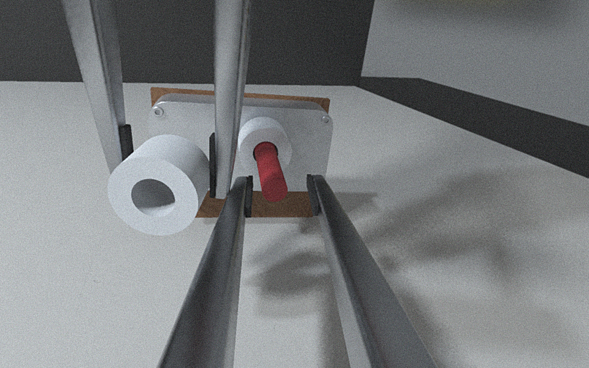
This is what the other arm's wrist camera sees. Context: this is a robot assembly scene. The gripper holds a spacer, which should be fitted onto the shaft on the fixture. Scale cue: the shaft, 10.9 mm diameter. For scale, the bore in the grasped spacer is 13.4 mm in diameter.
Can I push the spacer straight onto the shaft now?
No. Swing the spacer's rear end 10° right, pivoting on its leading end. Shift the spacer 38.4 mm right and 12.7 mm away from the camera. Then slide it straight on.
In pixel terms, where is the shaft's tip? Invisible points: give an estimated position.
(274, 190)
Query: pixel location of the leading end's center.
(173, 170)
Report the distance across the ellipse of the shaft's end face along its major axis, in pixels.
26 px
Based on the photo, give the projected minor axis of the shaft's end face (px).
23 px
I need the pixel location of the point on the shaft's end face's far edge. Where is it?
(274, 201)
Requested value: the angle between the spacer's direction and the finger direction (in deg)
90°
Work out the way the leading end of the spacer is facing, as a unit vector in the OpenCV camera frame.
[0.01, -0.44, 0.90]
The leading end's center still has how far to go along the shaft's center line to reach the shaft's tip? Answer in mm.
8.4 mm
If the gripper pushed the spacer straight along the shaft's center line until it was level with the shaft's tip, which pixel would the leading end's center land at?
(176, 161)
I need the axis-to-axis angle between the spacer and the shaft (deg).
10°
